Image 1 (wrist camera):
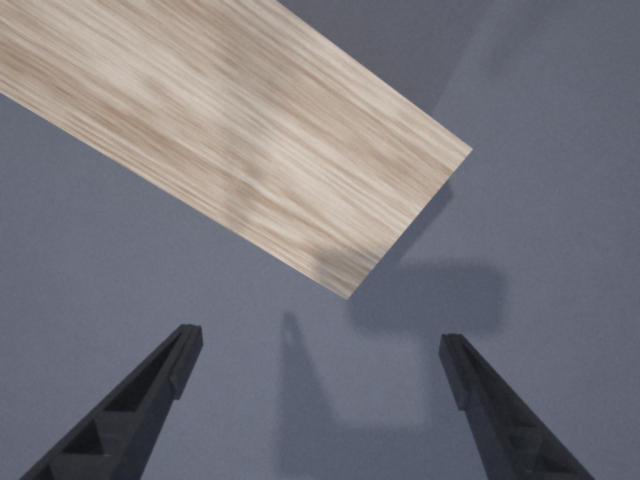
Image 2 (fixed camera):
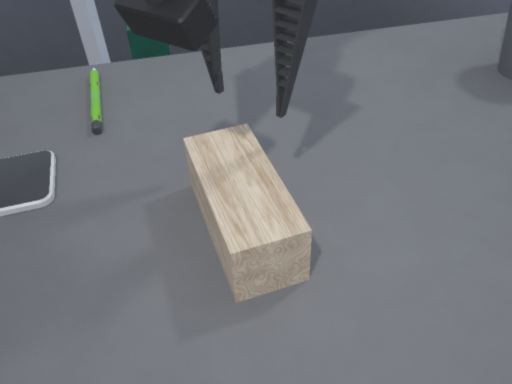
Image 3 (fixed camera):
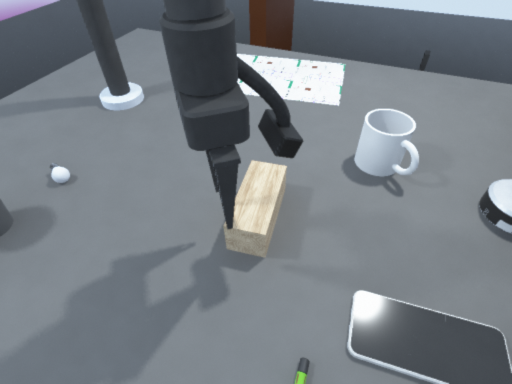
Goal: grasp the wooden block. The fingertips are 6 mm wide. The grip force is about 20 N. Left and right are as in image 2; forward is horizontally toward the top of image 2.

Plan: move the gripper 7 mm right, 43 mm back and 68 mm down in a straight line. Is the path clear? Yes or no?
No
